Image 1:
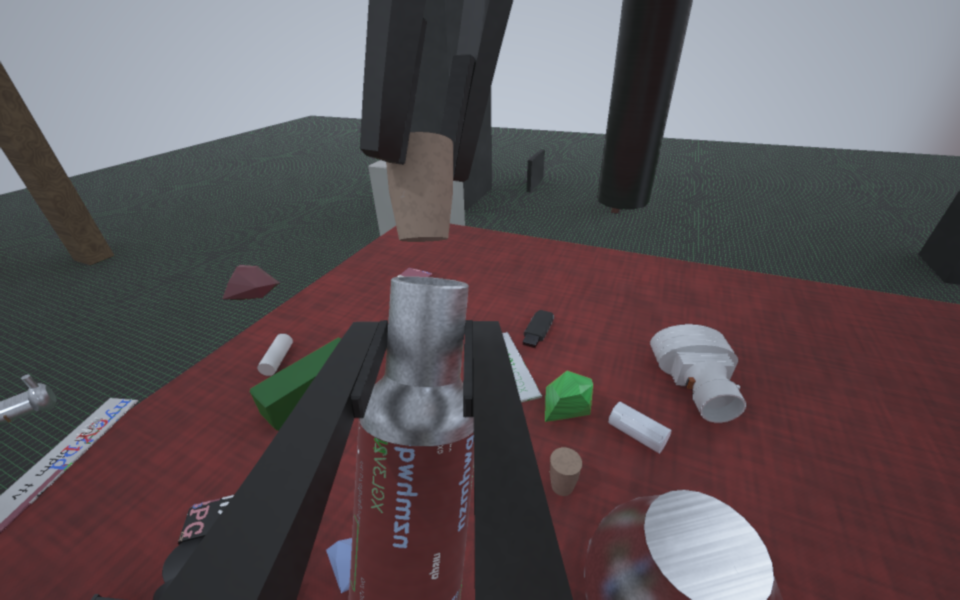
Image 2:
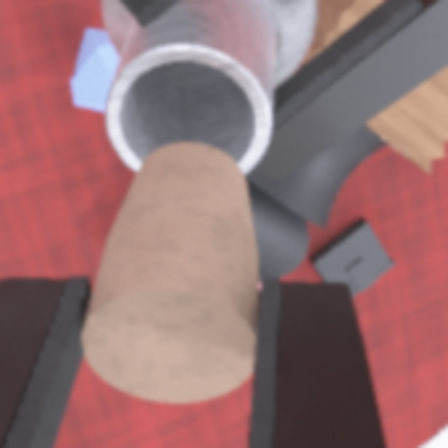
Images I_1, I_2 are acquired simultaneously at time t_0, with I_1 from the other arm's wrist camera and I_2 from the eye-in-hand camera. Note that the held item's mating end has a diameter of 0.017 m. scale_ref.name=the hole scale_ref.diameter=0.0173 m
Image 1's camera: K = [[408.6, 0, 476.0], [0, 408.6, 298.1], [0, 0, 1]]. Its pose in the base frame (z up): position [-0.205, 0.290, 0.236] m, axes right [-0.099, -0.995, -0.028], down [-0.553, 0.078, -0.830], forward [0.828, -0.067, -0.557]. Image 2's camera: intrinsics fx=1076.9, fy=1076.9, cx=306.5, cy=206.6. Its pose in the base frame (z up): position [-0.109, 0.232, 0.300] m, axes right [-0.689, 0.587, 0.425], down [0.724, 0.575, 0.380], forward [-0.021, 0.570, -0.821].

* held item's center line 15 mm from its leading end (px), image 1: (420, 182)
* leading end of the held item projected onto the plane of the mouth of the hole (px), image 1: (420, 280)
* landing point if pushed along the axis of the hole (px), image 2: (199, 138)

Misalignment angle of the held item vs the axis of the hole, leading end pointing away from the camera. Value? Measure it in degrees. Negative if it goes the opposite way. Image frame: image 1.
-6

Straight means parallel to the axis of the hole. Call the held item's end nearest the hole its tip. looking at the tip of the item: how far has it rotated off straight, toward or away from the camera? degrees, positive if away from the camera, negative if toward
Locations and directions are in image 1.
-6°

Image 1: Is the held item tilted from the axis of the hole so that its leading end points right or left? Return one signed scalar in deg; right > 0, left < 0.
7
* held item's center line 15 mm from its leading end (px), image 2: (179, 276)
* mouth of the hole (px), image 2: (187, 122)
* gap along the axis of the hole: 11.0 mm
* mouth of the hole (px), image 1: (430, 281)
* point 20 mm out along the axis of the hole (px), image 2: (170, 210)

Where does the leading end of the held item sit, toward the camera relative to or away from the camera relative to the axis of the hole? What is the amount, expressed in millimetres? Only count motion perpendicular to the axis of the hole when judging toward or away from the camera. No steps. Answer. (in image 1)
0.4 mm away

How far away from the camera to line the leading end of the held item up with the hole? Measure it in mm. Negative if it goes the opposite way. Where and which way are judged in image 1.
-0.4
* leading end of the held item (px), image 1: (423, 239)
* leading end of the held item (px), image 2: (191, 184)
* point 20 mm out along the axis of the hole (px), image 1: (436, 206)
